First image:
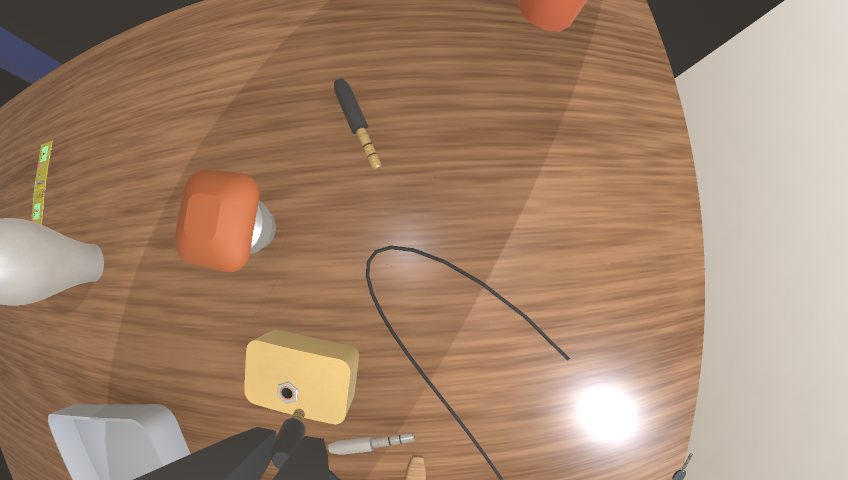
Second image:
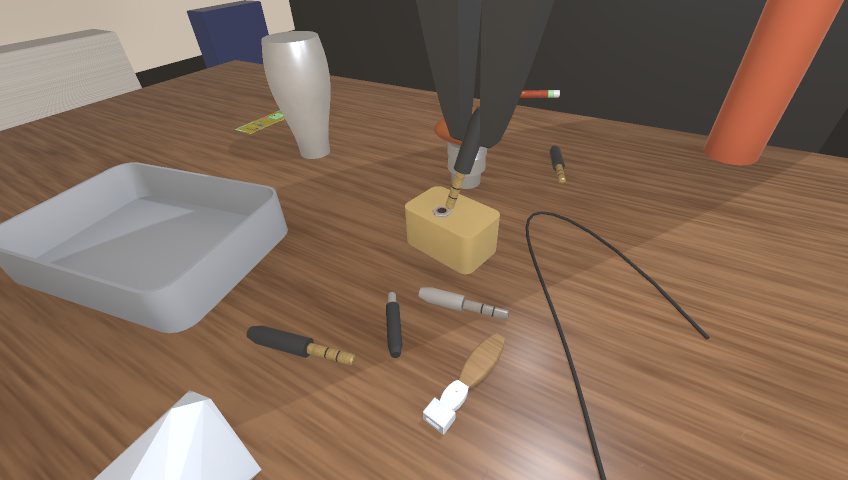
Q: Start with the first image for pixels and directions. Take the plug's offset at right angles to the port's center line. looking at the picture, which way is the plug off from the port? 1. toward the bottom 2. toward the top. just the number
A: 1

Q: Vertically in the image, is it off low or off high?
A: Low

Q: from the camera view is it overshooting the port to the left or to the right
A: to the right

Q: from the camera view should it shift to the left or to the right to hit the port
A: to the left

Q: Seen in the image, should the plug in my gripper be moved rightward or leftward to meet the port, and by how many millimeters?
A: Leftward, 10.5 mm

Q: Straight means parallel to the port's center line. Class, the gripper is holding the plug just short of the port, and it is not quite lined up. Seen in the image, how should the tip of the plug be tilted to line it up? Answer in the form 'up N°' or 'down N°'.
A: up 9.8°

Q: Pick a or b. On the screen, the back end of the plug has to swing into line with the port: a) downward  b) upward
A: a

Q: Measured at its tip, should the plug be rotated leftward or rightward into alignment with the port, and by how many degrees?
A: Rightward, 12.4°

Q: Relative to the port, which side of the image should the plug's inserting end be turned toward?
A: Right

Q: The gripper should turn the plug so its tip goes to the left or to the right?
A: So the tip goes to the right.
